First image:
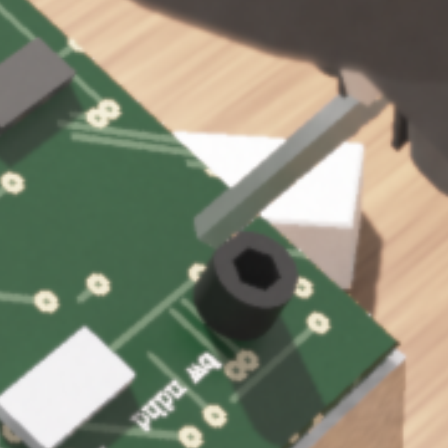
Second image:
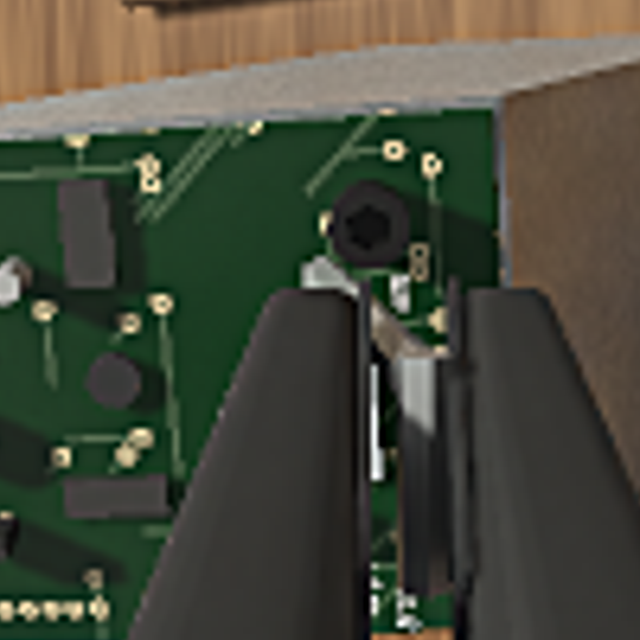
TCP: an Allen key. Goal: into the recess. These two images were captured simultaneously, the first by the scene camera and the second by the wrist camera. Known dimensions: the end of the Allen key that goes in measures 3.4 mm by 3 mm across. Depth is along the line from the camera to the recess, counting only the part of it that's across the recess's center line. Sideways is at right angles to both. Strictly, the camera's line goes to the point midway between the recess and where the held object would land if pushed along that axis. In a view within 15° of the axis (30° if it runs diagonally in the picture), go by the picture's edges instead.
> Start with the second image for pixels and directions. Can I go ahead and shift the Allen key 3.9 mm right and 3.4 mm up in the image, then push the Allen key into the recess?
No. Swing the Allen key's back end 11° left, pivoting on its leading end. Turn it 4° counterclockwise, as seen from its back end. Then make that move, and slide it straight in.
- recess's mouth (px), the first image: (256, 269)
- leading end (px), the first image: (210, 230)
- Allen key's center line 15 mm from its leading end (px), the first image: (308, 147)
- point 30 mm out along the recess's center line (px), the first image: (404, 43)
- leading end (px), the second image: (322, 274)
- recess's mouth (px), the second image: (368, 228)
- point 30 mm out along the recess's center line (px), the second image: (365, 304)
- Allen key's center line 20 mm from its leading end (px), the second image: (367, 322)
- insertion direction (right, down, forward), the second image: [0.00, -0.14, 0.99]
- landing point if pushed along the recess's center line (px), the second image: (323, 267)
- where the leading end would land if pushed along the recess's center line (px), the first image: (195, 254)
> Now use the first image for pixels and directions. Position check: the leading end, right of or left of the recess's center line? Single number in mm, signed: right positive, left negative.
-4.7
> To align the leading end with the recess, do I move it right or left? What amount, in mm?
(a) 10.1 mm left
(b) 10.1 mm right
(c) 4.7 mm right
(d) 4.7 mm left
c
